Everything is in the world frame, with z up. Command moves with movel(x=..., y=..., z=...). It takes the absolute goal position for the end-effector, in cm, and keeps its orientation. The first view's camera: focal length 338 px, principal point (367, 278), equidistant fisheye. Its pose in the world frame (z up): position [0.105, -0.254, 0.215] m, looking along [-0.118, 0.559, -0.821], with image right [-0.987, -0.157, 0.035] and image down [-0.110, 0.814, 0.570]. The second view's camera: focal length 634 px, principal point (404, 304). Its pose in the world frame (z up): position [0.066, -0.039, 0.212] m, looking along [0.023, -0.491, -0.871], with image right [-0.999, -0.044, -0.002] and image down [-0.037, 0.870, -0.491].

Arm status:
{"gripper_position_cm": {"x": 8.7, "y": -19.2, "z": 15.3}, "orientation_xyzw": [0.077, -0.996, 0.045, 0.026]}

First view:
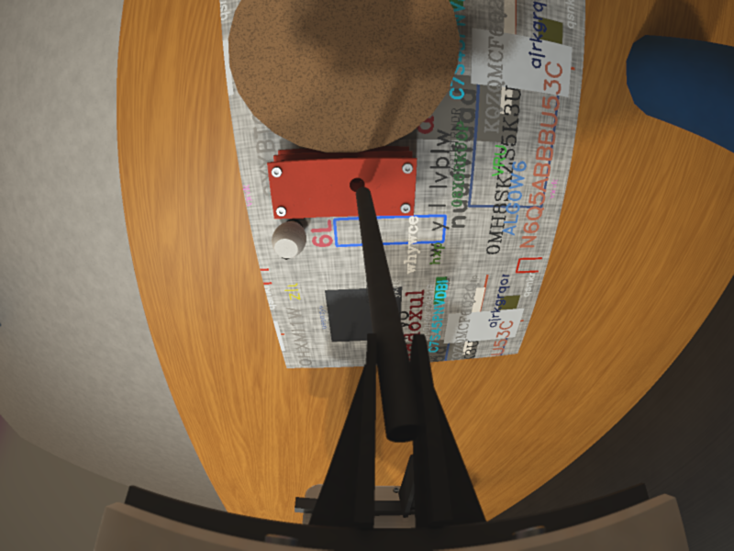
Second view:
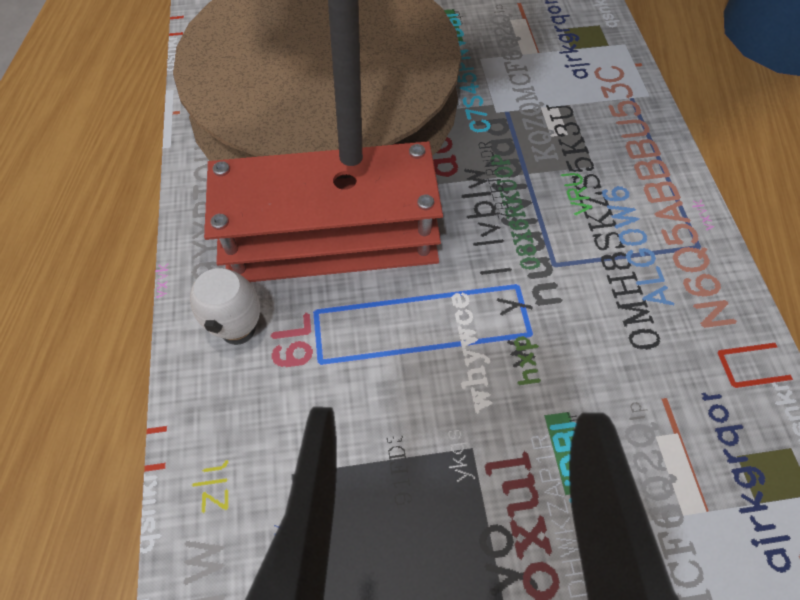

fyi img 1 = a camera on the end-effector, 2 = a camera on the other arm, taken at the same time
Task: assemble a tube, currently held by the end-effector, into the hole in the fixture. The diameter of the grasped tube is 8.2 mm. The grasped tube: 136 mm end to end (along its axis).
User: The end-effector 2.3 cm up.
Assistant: movel(x=8.7, y=-19.2, z=17.6)
